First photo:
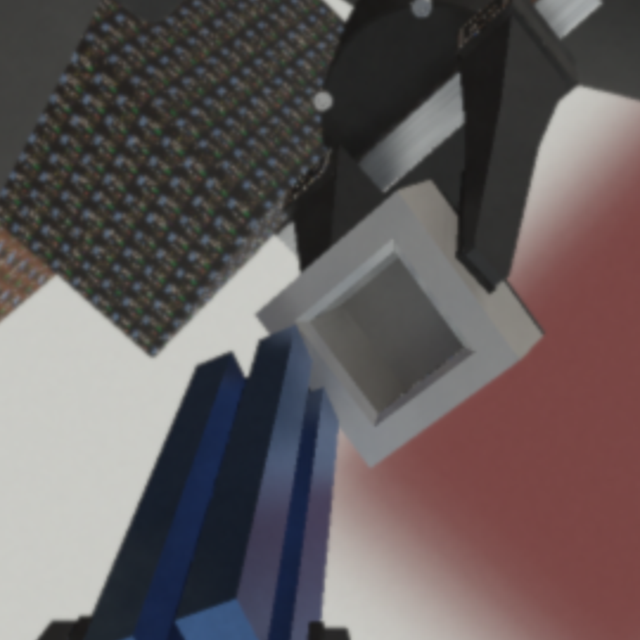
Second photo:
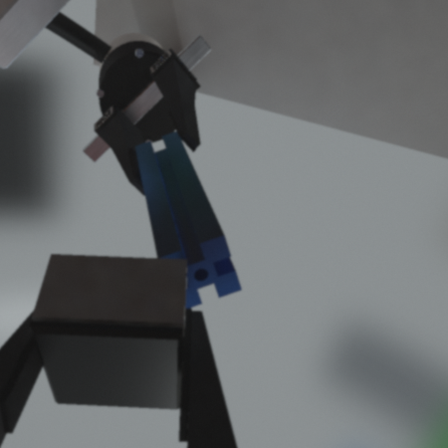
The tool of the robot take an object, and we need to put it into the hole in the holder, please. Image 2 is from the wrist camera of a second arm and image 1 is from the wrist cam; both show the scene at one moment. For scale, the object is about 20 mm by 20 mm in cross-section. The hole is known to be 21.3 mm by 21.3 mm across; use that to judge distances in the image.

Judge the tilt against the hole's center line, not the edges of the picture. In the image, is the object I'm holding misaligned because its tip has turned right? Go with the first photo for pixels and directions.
No

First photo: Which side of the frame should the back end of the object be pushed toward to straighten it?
Left

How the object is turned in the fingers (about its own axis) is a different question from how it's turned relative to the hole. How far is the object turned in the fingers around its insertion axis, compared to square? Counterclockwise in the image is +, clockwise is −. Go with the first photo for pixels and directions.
24°

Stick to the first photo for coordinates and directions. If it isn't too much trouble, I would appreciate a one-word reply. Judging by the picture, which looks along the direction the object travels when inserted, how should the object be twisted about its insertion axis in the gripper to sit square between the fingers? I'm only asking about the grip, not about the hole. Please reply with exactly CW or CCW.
CW

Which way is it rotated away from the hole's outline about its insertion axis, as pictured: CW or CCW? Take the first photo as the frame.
CW

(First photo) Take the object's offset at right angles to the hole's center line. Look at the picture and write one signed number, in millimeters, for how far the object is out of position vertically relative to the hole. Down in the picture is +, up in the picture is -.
+10.5 mm

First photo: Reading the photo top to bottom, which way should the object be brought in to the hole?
Toward the top

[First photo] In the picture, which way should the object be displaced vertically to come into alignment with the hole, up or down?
Up

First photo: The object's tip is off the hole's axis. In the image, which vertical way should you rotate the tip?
Down

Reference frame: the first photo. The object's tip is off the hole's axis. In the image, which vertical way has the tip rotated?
Up

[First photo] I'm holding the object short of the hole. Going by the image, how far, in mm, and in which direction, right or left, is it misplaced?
19.9 mm, left
